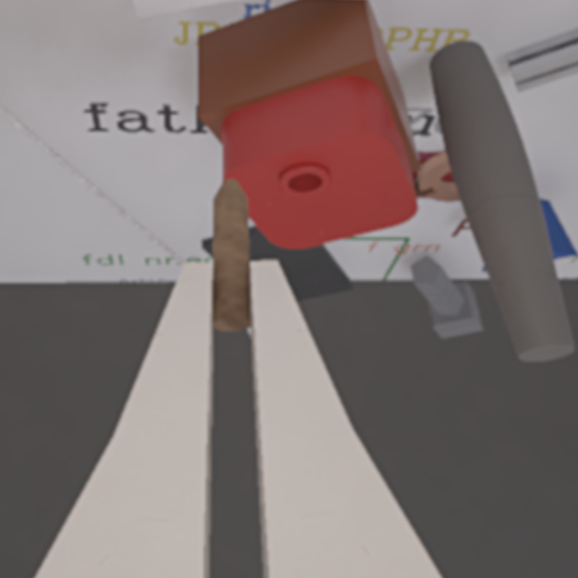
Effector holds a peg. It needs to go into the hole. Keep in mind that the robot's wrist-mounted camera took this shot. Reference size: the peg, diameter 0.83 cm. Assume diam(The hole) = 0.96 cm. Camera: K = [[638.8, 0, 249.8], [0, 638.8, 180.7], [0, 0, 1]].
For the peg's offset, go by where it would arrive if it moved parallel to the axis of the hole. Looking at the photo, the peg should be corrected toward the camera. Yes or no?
No

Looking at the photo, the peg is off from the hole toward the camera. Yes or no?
Yes

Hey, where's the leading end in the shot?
(229, 183)

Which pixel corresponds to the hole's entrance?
(305, 183)

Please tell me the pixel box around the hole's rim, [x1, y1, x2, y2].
[287, 173, 322, 192]

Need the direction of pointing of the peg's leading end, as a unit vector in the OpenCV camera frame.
[-0.03, -0.84, 0.55]

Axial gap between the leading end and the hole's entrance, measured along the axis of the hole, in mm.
10.6 mm

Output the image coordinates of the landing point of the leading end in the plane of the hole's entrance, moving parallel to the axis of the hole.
(228, 148)
